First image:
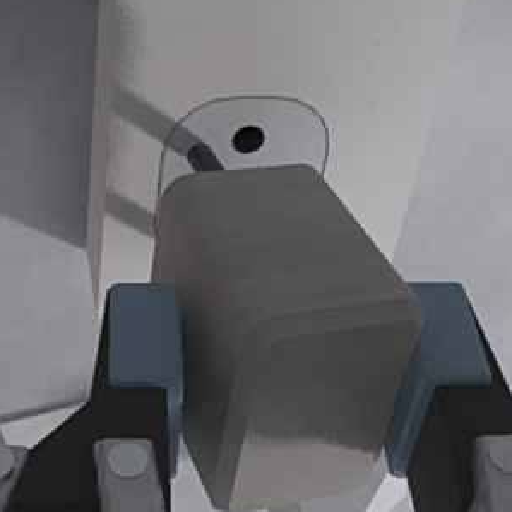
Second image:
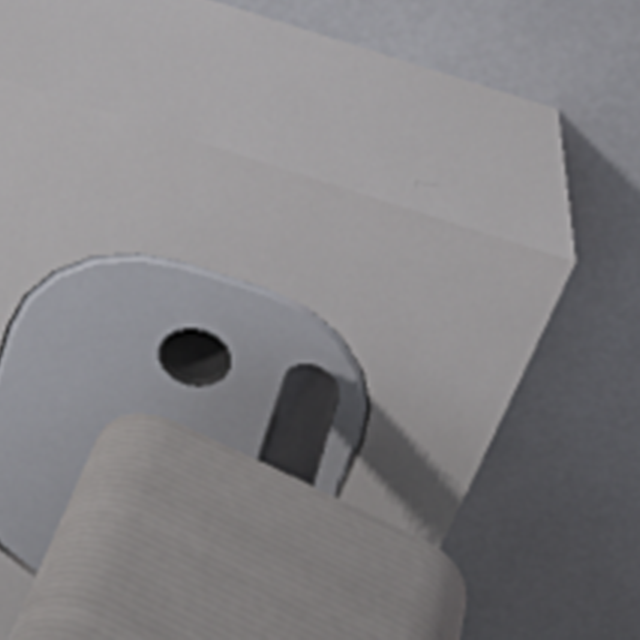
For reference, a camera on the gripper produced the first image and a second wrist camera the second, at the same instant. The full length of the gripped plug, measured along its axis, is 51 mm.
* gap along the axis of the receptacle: 0.7 mm
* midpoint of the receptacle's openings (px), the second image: [161, 447]
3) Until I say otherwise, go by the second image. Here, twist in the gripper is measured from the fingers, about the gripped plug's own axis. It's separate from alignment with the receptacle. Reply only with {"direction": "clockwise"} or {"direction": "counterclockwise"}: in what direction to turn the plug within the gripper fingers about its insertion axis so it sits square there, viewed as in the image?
{"direction": "counterclockwise"}
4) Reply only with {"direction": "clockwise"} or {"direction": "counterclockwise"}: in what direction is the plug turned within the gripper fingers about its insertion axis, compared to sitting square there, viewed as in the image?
{"direction": "clockwise"}
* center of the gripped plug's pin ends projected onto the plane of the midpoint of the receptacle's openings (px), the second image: [273, 461]
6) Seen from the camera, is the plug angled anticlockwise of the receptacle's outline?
No
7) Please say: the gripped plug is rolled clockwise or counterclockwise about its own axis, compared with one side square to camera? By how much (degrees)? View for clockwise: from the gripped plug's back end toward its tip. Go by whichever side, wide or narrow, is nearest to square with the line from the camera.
clockwise, 5°
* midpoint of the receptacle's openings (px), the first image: [240, 187]
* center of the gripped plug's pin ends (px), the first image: [191, 201]
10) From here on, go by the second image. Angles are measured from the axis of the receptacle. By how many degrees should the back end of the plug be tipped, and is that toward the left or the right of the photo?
9°, toward the right.
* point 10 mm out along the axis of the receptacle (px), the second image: [143, 548]
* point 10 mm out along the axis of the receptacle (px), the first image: [254, 223]
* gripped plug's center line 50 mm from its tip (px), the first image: [316, 414]
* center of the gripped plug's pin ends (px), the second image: [272, 468]
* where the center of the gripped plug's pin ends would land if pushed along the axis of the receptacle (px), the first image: [190, 198]
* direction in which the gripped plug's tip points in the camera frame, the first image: [-0.32, -0.57, 0.76]
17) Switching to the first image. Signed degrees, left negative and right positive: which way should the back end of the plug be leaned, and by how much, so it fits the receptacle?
-8°
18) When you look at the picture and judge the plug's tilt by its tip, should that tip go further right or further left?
The tip should go further right.
